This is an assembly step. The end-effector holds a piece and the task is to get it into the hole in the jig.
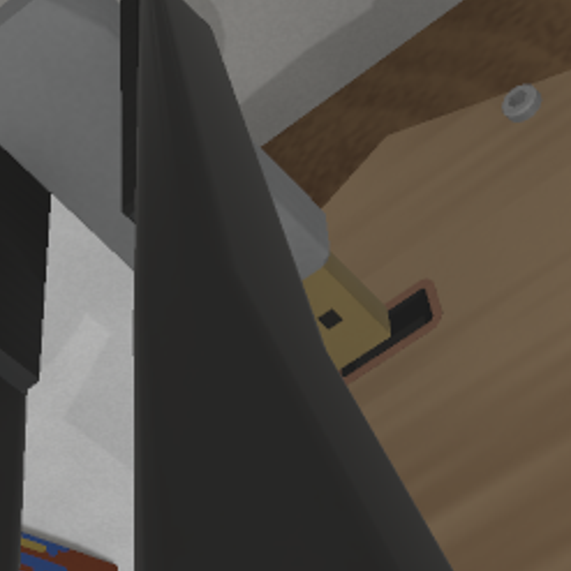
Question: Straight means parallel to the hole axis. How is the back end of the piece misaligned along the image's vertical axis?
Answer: Tilted up
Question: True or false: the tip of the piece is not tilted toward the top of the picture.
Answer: True
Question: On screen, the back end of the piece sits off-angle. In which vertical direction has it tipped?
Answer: Up
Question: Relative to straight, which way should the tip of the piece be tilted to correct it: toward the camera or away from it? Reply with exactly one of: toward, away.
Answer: away
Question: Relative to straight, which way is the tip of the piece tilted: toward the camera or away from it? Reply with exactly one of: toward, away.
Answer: toward
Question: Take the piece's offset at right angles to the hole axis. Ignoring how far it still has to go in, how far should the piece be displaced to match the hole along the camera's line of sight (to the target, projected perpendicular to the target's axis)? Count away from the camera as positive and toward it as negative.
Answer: +8.7 mm
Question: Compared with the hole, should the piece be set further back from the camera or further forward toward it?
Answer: Further back
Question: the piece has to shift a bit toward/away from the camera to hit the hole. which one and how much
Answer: away, 8.7 mm
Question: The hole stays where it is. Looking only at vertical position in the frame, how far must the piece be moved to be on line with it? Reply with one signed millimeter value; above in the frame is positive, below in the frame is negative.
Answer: +4.4 mm
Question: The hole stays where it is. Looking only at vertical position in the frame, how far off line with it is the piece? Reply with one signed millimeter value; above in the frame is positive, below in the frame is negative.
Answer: -4.4 mm
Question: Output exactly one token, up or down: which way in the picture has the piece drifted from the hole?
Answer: down
